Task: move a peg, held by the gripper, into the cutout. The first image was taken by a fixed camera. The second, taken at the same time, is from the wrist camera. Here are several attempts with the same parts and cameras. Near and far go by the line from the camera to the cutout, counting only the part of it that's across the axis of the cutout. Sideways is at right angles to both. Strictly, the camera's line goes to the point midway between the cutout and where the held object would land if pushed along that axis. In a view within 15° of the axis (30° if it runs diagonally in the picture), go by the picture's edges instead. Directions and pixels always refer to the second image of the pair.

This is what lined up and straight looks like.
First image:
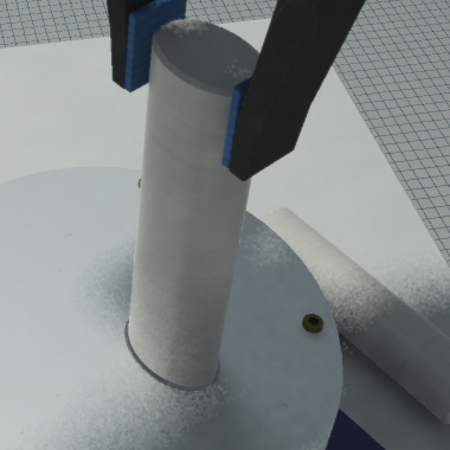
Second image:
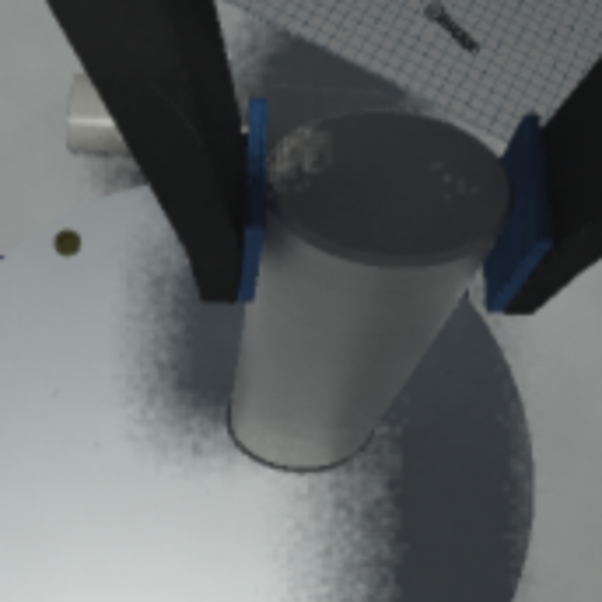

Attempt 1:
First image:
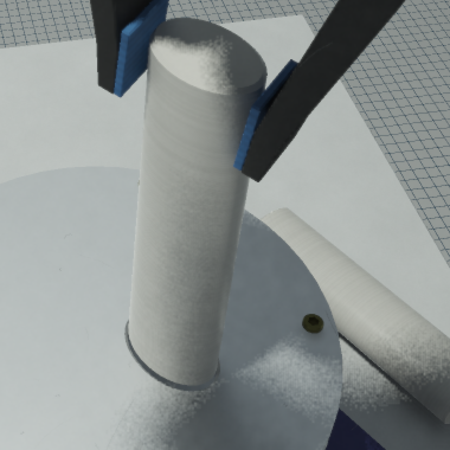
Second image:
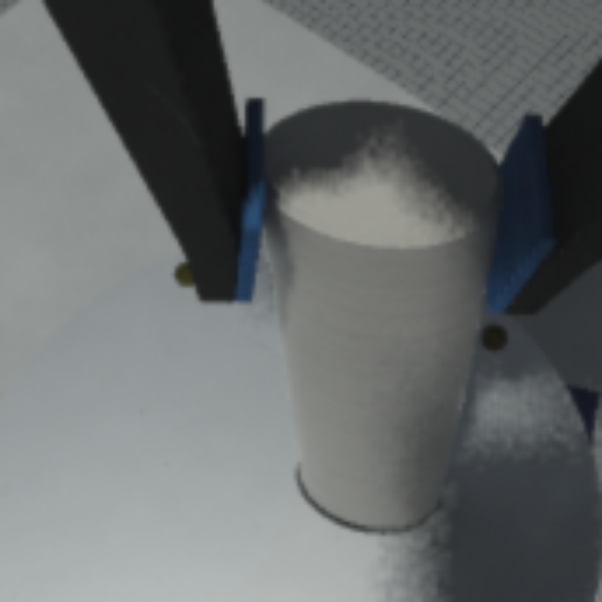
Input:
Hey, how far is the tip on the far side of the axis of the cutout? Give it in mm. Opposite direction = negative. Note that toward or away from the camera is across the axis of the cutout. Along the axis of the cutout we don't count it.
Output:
0.0
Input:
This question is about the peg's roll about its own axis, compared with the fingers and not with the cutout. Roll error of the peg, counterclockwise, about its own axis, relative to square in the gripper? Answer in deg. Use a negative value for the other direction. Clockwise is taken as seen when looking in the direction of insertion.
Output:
-15
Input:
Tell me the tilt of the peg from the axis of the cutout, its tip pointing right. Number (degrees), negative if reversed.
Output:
0
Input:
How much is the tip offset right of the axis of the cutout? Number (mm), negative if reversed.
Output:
0.0
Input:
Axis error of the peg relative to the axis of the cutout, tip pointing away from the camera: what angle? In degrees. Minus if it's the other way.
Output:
0
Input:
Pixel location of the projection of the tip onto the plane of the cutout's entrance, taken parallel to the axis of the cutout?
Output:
[371, 481]
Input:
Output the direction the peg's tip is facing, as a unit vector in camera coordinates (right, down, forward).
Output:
[0.18, 0.50, 0.85]

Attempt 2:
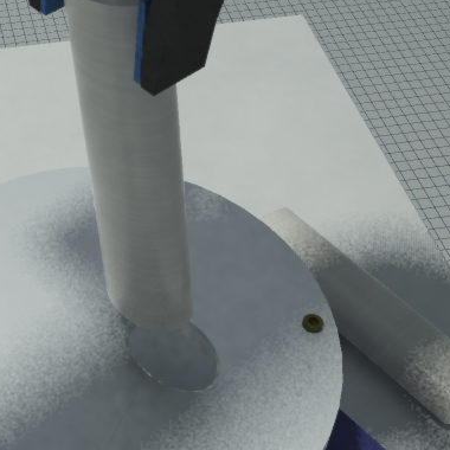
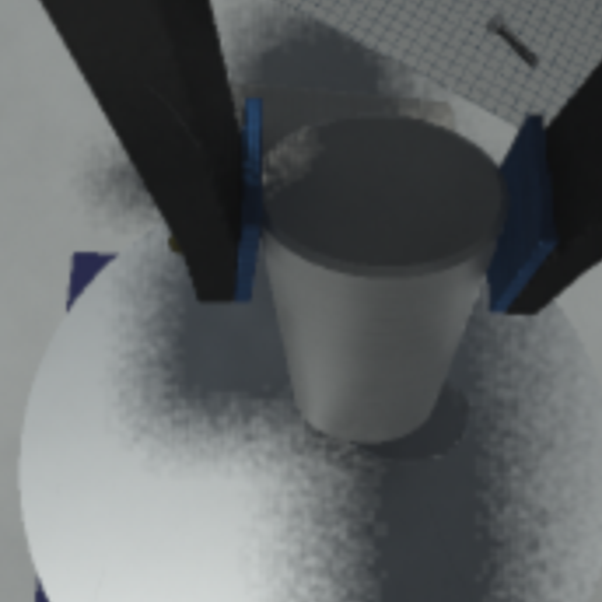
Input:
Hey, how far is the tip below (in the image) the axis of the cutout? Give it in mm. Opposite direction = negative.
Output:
-1.3
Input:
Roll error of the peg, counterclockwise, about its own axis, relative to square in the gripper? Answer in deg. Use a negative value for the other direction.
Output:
-4
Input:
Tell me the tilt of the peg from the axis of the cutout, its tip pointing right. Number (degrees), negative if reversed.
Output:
8
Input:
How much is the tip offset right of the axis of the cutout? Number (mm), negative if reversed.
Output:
-12.2
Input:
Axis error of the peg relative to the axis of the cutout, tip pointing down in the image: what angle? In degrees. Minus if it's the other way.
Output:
-3
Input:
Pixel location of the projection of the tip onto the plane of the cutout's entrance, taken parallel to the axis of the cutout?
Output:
[355, 410]
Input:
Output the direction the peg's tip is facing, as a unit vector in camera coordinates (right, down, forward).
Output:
[0.18, 0.32, 0.93]

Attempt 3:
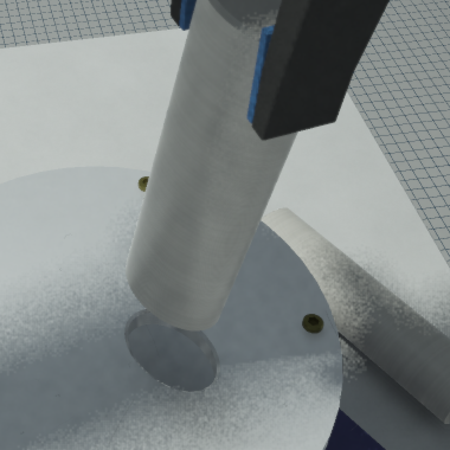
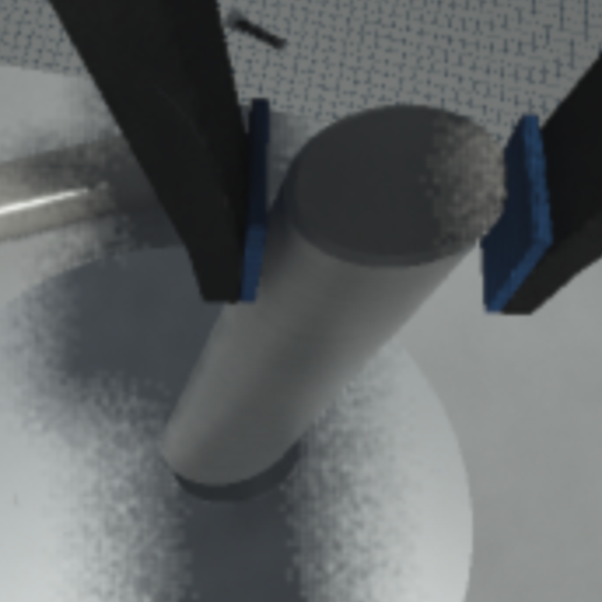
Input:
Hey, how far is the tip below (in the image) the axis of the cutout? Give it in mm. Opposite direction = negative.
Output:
0.7
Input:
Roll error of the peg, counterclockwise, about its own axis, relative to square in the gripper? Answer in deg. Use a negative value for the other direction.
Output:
26
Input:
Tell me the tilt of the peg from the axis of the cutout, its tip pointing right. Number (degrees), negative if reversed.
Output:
-9
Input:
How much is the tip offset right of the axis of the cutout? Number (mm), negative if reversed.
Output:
-2.9
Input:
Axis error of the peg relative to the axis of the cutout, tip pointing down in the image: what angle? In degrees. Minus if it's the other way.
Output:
2
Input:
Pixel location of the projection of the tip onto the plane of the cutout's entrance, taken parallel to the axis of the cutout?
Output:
[225, 458]
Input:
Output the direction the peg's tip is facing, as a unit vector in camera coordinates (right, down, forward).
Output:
[-0.11, 0.40, 0.91]
